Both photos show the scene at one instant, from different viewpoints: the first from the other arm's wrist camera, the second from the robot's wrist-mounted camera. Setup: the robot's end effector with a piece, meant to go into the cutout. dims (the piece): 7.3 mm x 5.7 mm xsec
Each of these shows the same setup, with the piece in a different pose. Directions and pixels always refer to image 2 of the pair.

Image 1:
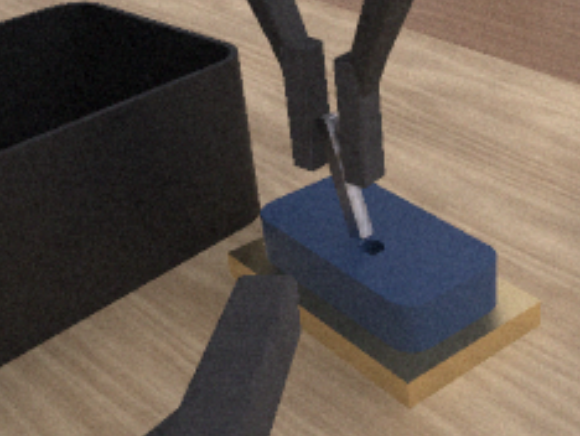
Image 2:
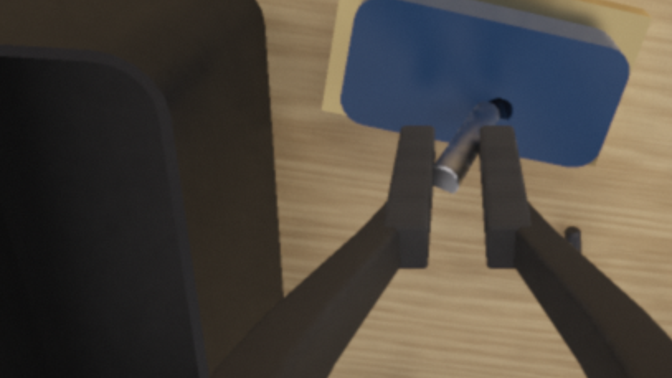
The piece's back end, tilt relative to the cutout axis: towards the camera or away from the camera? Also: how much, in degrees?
towards, 5°
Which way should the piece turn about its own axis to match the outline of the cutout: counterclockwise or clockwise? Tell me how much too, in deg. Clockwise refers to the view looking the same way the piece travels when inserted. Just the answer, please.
counterclockwise, 1°

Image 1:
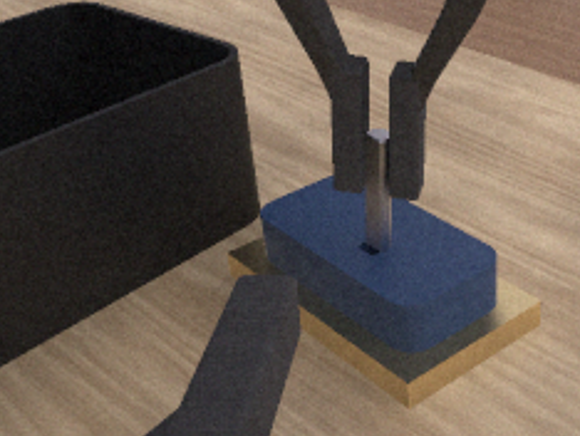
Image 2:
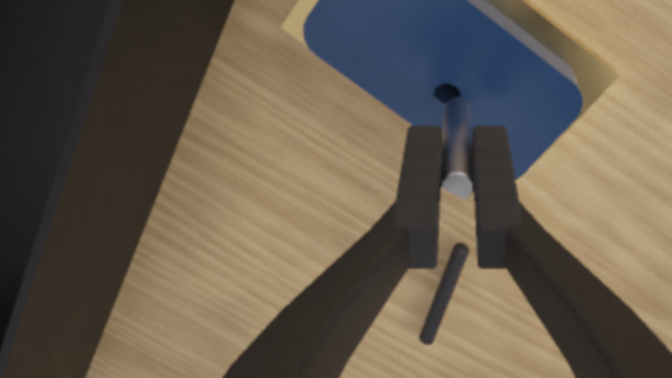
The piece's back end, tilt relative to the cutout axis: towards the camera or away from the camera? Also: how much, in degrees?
away, 3°
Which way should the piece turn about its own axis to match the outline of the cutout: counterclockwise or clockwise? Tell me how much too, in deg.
clockwise, 6°

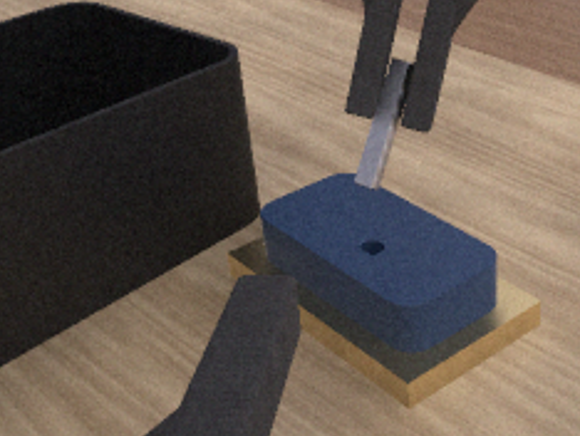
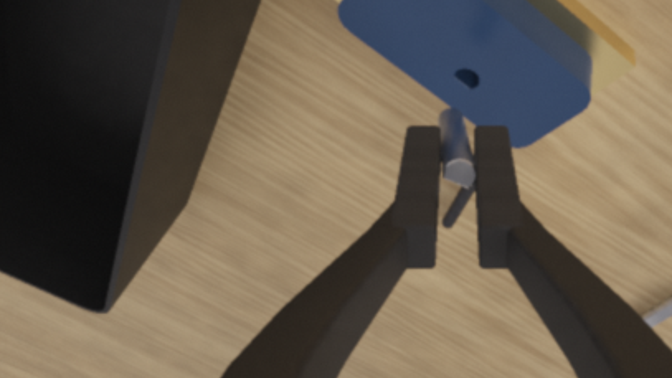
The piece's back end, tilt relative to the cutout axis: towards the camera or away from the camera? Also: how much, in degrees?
towards, 30°
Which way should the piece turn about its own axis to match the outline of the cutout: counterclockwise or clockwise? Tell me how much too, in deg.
clockwise, 14°

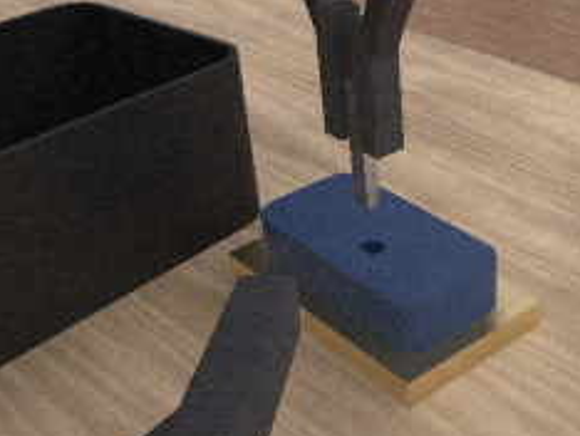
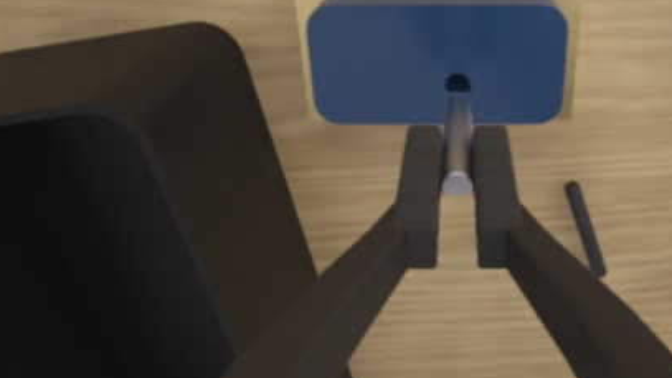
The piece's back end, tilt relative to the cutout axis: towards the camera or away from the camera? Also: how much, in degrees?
0°
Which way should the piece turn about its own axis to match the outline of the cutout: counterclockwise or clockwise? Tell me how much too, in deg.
0°
